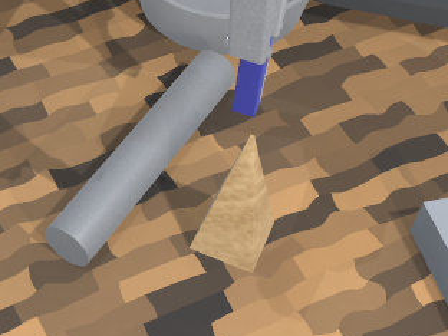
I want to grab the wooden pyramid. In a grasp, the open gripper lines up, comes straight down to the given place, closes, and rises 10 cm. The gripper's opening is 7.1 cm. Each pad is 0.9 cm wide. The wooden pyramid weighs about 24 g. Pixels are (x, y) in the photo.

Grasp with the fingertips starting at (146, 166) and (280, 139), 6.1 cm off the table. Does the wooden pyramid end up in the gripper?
No.
